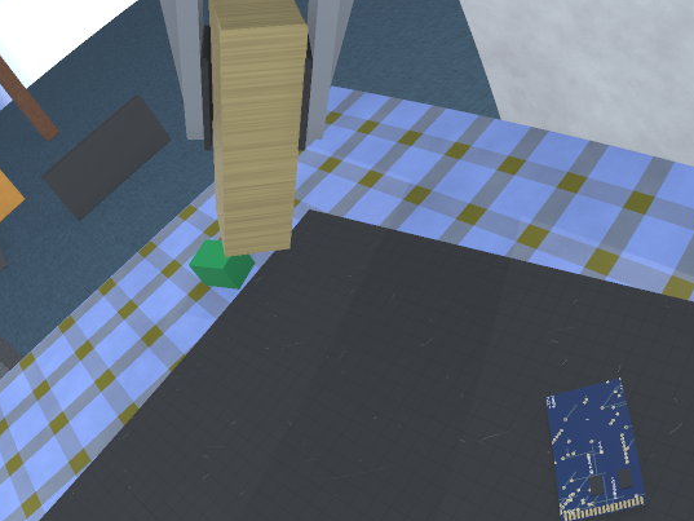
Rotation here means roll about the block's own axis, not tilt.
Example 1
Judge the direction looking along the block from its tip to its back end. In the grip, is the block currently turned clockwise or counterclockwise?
clockwise
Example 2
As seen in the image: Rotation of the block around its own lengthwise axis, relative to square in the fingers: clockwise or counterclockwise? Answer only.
counterclockwise
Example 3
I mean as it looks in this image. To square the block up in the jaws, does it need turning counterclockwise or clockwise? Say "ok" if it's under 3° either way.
clockwise
